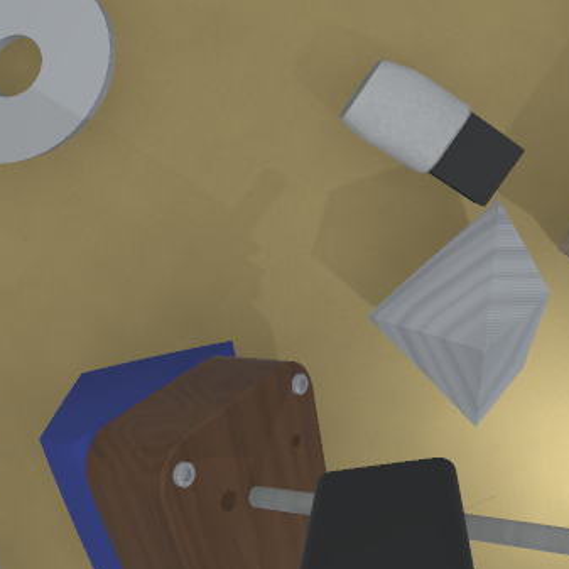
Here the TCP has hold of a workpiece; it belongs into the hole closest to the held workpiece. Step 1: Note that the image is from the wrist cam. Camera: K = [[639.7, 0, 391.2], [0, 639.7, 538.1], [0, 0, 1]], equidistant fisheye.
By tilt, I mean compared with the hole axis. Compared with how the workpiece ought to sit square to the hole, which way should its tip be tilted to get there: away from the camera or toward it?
Toward it
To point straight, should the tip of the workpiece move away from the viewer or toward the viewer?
toward
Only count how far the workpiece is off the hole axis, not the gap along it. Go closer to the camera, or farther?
Closer.
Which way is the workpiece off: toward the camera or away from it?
Away from the camera, 7.1 mm.
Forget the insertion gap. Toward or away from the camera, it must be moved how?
Toward the camera
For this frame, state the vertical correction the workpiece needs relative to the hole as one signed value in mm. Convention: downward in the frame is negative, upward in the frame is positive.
-1.8 mm
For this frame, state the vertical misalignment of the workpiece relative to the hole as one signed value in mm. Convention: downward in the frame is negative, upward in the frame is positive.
+1.8 mm
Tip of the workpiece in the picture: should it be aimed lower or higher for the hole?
higher
